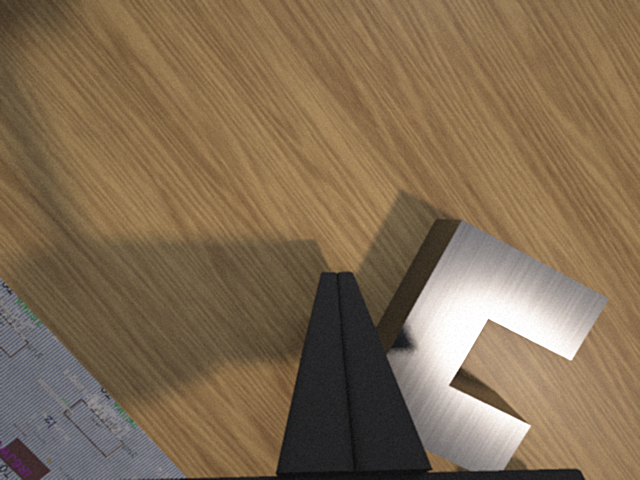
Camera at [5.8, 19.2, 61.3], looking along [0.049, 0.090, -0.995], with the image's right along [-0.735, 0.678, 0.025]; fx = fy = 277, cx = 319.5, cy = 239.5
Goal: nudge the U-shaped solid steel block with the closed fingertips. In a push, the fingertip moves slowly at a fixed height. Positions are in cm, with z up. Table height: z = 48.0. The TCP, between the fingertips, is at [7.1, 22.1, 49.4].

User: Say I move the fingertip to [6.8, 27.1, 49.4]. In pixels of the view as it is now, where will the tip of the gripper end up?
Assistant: [415, 355]

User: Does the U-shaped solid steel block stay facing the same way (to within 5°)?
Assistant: No.

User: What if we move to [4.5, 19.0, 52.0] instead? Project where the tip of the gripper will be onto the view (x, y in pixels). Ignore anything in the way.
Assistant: [336, 180]

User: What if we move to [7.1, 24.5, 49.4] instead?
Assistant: [371, 319]

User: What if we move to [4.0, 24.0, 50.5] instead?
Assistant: [426, 268]
